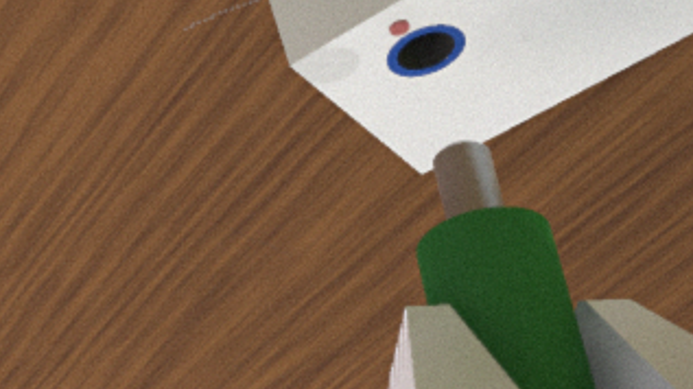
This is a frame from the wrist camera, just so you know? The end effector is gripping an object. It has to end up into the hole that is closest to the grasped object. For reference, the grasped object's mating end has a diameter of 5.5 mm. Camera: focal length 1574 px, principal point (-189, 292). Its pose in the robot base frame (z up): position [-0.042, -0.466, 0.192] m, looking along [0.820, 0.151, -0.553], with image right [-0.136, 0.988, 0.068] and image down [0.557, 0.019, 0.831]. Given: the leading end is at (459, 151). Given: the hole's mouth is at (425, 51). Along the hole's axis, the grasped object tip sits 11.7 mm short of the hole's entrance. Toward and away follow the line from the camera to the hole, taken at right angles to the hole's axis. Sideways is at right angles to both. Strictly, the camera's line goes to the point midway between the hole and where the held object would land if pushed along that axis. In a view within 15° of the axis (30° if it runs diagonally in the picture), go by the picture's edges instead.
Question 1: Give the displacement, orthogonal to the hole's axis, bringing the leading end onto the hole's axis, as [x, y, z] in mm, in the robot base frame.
[-2.0, -1.1, 0.0]
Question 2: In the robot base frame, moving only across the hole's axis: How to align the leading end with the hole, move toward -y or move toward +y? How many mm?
-y, 1.1 mm
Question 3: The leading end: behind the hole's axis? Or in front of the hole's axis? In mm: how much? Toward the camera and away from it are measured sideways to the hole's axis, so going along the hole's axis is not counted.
Behind, 2.3 mm
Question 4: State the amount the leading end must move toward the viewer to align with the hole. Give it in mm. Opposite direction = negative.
2.3
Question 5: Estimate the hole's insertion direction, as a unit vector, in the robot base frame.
[0.00, 0.00, -1.00]
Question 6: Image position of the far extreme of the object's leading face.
(463, 161)
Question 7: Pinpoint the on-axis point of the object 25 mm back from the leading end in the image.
(514, 367)
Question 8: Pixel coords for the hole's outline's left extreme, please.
(397, 61)
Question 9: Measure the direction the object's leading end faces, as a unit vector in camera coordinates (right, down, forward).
[0.01, -0.85, 0.52]
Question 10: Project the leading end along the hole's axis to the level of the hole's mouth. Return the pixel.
(426, 64)
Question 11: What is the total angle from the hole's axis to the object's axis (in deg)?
5 deg
